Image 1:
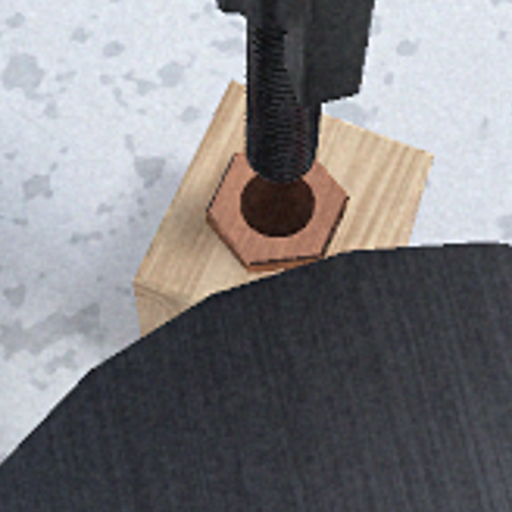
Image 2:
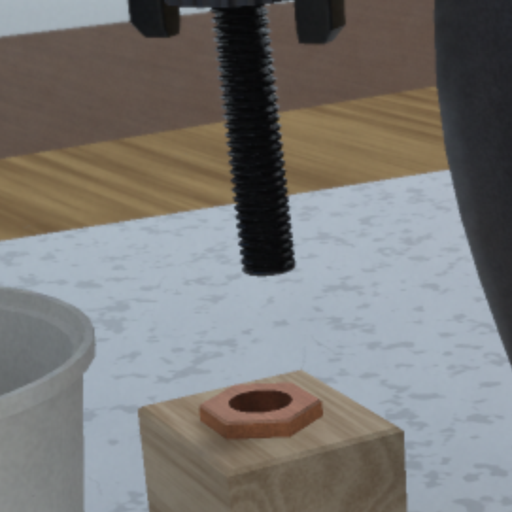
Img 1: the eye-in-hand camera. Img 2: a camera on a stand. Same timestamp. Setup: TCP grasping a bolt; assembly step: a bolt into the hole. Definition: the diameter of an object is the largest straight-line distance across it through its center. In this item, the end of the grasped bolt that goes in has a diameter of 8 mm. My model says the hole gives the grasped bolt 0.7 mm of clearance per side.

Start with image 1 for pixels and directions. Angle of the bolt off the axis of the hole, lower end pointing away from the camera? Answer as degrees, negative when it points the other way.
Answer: -2

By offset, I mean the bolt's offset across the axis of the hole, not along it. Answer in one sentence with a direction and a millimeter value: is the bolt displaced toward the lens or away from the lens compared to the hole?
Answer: It is displaced 4 mm toward the lens.

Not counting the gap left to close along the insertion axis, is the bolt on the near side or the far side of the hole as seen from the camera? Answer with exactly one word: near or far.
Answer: near

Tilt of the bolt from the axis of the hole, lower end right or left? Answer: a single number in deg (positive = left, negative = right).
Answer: -1

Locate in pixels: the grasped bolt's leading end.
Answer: (281, 153)

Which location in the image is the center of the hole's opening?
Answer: (277, 203)

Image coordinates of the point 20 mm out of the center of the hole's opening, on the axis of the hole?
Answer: (283, 126)

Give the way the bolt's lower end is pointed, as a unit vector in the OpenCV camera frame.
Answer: [0.07, 0.38, 0.92]

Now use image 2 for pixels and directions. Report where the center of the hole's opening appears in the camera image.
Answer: (260, 401)

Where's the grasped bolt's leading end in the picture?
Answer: (269, 269)

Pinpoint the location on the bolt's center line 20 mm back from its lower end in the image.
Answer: (253, 128)

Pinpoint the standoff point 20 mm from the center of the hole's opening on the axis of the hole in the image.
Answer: (250, 271)

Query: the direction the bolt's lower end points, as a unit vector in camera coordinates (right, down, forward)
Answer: [0.05, 0.92, 0.40]

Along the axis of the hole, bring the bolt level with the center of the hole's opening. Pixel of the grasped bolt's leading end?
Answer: (279, 406)

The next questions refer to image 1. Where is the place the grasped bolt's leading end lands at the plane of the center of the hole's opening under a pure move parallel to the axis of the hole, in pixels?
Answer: (275, 231)

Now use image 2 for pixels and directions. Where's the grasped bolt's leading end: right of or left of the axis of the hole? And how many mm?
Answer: Right, 3 mm

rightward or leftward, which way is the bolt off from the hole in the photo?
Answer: rightward
